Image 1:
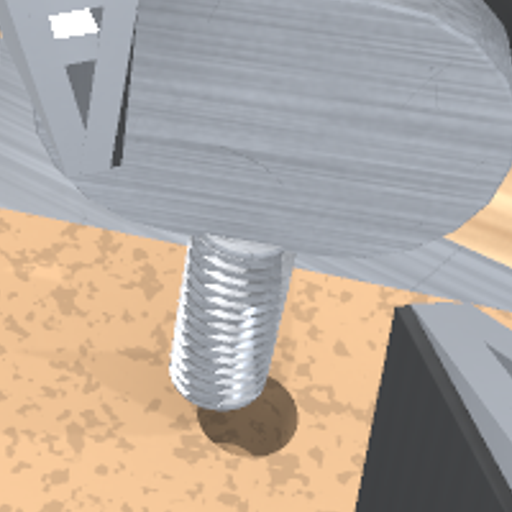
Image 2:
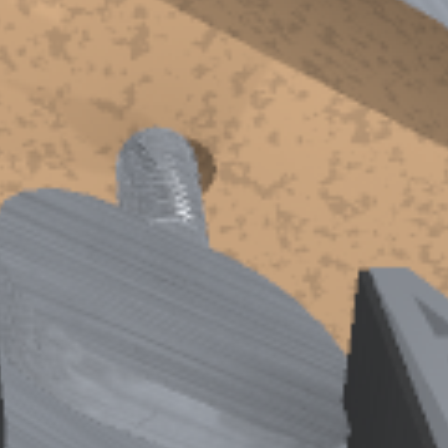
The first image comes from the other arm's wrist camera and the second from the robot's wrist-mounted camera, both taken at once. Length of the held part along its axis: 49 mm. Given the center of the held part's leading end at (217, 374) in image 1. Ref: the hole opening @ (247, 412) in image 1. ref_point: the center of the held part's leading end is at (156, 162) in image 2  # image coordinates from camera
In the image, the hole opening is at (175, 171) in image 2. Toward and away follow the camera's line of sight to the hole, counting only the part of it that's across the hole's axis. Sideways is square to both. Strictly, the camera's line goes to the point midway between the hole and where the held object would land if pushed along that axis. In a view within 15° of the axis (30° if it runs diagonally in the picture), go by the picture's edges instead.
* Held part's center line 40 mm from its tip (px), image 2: (175, 359)
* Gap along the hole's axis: 3.1 mm
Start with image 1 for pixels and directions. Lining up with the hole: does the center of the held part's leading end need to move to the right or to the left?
Right
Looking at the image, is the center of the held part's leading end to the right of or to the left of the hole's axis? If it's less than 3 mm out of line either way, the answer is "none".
Left
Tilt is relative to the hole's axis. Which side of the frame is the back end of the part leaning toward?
Left
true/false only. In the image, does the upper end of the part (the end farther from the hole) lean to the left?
true
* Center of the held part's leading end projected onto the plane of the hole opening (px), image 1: (212, 390)
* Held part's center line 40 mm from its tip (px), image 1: (277, 63)
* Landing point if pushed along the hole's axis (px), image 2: (155, 148)
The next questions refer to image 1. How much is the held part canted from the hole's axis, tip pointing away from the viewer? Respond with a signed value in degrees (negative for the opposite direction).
-7.3
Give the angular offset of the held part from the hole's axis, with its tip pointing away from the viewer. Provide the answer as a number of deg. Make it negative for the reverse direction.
-7.3
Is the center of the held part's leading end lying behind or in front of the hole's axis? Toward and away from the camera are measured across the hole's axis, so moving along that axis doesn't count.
Behind
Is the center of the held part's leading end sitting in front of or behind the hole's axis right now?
Behind
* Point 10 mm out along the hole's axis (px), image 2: (178, 220)
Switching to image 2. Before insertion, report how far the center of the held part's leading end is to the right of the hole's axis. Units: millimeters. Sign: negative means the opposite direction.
-2.3
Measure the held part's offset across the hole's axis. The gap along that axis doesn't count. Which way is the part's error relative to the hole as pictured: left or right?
Left
